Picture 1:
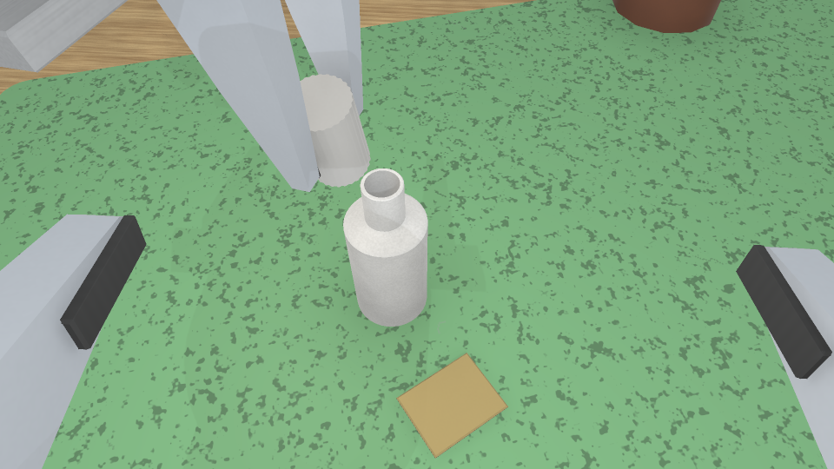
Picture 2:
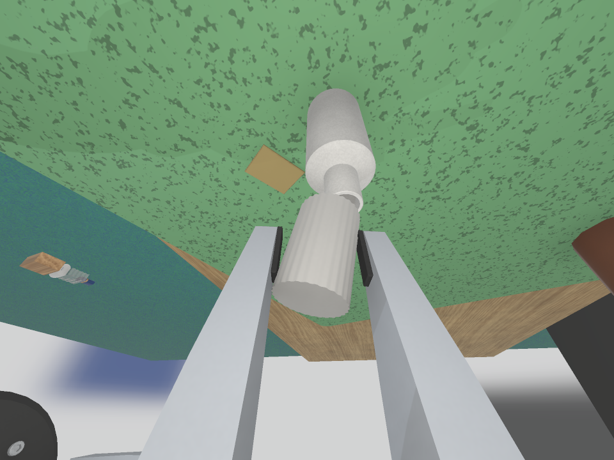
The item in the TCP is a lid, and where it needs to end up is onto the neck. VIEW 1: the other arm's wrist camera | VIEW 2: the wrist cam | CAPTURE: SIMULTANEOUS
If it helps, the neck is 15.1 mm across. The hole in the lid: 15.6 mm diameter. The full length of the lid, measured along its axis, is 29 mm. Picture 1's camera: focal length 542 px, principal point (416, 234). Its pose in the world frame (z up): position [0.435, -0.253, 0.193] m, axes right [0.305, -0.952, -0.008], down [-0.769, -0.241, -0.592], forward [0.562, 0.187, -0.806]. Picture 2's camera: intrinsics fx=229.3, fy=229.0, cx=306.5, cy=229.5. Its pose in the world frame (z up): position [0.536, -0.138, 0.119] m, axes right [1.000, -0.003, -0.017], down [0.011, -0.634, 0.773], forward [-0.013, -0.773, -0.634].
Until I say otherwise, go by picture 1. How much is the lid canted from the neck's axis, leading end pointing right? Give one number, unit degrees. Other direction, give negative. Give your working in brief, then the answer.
Leading end at (340, 160)
20 mm back along its center line: (325, 122)
If it were straight, that would be at (331, 111)
The difference has a component of 7.5 px left
At about 3.54 px/mm, that's 7.5 / 3.54 = 2.1 mm
Its tail end leans asin(2.1 / 20) = 6° that way, so its leading end points right
Answer: +6
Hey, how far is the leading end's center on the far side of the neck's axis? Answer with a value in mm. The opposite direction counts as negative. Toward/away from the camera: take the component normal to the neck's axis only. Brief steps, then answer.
Picture 1: leading end at (340, 160), neck at (382, 183)
Picture 2: leading end at (329, 216), neck at (344, 205)
Let g be the gap along the axis, d the offset away from picture 1's camera, and s the offset to the right in picture 1
s ≈ -12.5 mm
In picture 1 it looks 8.3 mm out along the axis: 0.67 g + 0.74 d + 0.04 s = 8.3
In picture 2 it looks 2.6 mm out along the axis: 0.71 g - 0.18 d + 0.68 s = 2.6
Solving: g = 15.2 mm, d = -1.8 mm
Answer: -1.8
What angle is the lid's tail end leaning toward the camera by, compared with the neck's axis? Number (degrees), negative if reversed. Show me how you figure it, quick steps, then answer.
If it were straight, the lid would be seen about 45° from end-on
It's seen about 35° from end-on
Its tail end leans 45 - 35 = 10° toward the camera, so its leading end points away from the camera
Answer: +10
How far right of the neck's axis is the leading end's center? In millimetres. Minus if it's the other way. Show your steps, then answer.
Leading end at (340, 160), neck at (382, 183)
Gap along the axis ≈ 15.3 mm
Pushed straight on, it lands at (346, 192)
Its miss has a component of 36.9 px left
Scale that way ≈ 2.95 px/mm
Offset = 36.9 / 2.95 = 12.5 mm
Answer: -12.5
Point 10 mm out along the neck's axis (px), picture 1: (380, 163)
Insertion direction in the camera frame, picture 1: [0.01, 0.59, 0.81]
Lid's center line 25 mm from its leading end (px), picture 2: (312, 286)
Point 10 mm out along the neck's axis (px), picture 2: (346, 224)
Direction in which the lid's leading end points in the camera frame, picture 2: [0.23, -0.75, 0.63]
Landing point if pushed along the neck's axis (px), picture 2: (327, 185)
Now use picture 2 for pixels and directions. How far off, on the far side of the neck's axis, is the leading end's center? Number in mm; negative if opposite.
-11.4
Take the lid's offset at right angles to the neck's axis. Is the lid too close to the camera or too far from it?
Too close
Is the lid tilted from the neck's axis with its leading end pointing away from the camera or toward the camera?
Away
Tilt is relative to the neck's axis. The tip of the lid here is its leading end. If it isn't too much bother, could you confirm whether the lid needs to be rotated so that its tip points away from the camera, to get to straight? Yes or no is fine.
No
